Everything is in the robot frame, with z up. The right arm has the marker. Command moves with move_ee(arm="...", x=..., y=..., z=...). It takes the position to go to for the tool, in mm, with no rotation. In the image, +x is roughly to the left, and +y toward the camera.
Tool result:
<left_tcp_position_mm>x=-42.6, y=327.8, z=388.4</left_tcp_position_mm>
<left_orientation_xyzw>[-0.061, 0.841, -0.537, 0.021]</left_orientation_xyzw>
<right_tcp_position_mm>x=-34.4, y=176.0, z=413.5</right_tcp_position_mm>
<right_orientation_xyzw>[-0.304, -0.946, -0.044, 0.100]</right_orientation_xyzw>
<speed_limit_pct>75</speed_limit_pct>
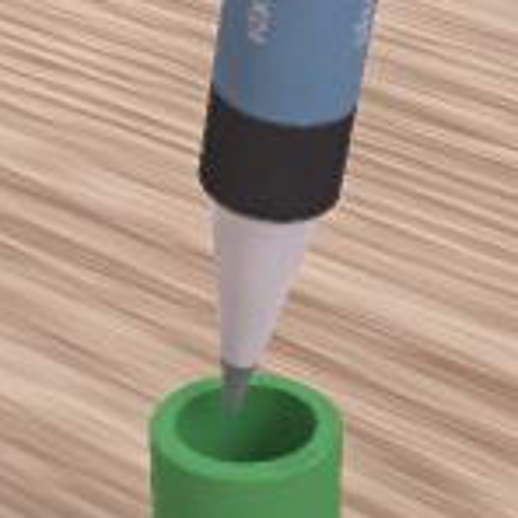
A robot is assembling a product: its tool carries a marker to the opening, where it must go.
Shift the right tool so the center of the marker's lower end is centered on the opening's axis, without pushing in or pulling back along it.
move_ee(arm="right", x=-36.7, y=179.0, z=413.5)
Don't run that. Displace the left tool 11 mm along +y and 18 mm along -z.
move_ee(arm="left", x=-42.6, y=338.8, z=370.4)
